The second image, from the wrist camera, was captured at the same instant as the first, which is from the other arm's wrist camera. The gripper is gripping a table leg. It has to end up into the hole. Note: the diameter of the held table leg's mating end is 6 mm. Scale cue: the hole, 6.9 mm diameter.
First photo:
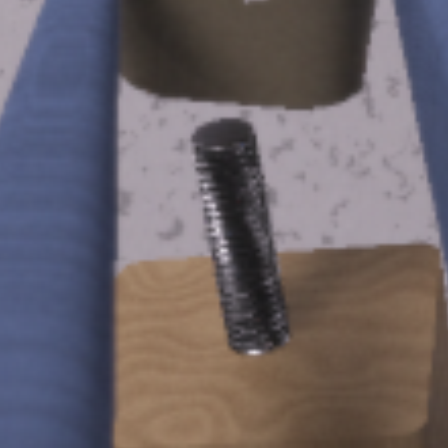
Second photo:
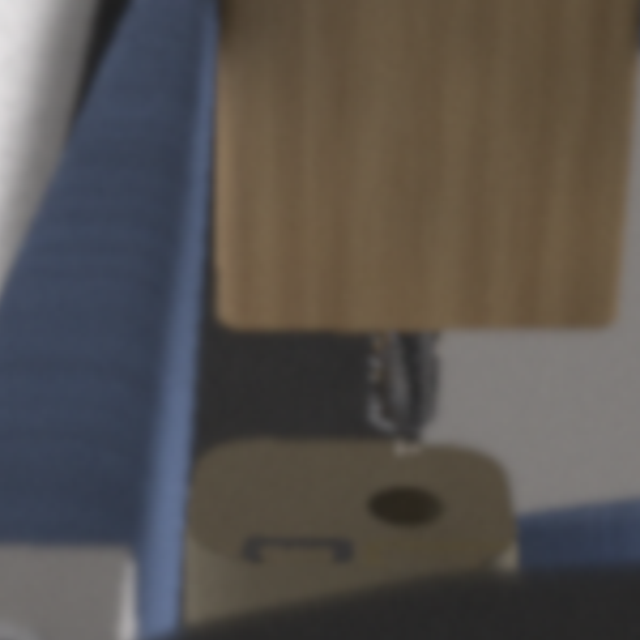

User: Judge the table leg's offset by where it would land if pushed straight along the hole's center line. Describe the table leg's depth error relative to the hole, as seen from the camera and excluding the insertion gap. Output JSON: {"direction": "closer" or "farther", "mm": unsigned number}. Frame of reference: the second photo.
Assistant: {"direction": "farther", "mm": 2.9}

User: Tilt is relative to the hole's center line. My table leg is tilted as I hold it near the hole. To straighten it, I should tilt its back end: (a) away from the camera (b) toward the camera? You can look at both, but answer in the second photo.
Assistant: a

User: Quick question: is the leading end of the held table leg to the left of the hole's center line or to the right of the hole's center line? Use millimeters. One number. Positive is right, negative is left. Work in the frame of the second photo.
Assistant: -0.4
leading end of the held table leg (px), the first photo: (222, 132)
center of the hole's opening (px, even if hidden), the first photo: (258, 57)
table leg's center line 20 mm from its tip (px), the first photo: (257, 329)
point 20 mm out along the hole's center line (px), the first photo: (250, 261)
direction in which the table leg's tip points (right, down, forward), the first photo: [-0.17, -0.93, -0.33]
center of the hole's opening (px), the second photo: (406, 506)
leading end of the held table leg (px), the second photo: (404, 413)
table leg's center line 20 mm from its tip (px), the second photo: (411, 226)
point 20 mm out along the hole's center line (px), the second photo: (412, 299)
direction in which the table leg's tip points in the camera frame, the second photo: [-0.02, 0.90, 0.44]
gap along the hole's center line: 7.6 mm
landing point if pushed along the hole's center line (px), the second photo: (402, 488)
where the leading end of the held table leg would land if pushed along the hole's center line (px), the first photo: (225, 53)

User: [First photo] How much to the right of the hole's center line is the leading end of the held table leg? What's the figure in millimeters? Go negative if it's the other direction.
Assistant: -2.9

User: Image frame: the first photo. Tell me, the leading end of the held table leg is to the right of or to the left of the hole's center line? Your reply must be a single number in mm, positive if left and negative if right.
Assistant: 2.9

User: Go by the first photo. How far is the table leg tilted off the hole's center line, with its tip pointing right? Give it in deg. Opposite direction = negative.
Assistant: -11
